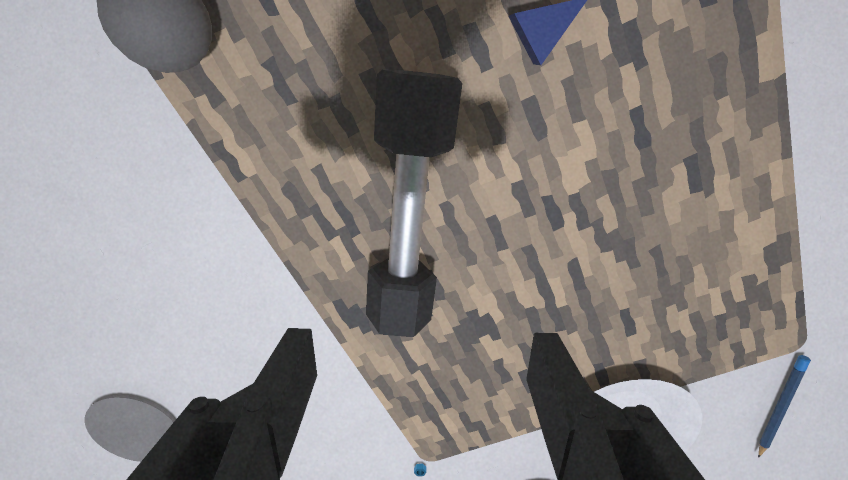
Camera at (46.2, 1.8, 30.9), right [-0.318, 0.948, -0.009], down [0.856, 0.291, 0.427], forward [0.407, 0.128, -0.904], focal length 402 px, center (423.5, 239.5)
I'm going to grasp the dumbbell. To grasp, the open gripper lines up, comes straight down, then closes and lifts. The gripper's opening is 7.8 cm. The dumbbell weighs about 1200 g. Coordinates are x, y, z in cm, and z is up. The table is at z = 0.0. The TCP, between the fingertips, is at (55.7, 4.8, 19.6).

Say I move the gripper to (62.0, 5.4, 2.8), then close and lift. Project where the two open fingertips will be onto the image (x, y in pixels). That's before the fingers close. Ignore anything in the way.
(358, 271) and (455, 272)

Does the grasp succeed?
No.
